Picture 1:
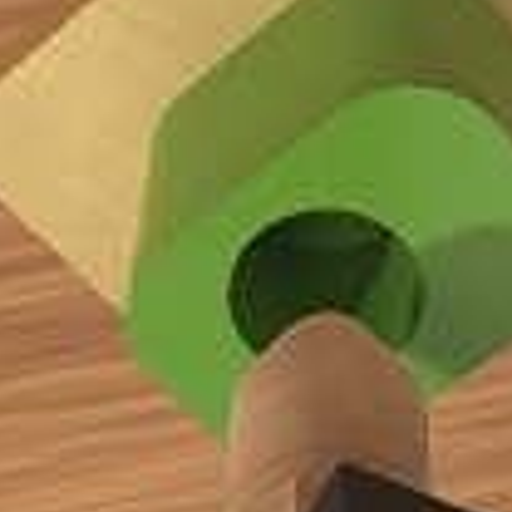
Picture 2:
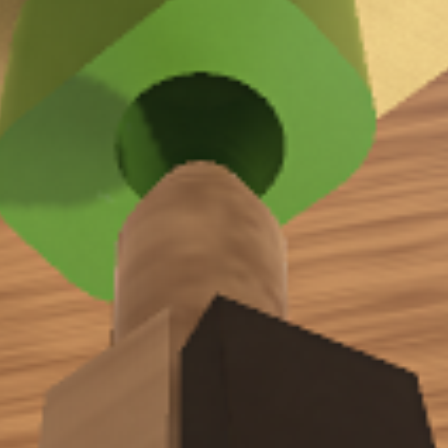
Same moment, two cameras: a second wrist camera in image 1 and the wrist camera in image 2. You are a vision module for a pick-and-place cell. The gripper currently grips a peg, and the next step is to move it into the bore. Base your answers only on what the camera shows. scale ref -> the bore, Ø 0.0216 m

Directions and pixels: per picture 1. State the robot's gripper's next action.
It's lined up and straight, so guide it straight in.
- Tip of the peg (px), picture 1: [327, 355]
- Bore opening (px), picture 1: [326, 296]
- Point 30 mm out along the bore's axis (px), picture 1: [329, 458]
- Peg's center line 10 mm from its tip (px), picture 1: [328, 409]
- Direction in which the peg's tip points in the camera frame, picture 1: [-0.01, -0.57, 0.82]
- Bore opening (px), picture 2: [200, 148]
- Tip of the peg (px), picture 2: [200, 197]
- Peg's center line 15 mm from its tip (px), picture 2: [201, 269]
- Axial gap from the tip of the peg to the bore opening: 11.7 mm
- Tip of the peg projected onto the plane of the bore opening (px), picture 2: [200, 147]
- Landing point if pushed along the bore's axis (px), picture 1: [326, 297]
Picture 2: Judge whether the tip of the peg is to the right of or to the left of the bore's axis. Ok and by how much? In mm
0.0 mm
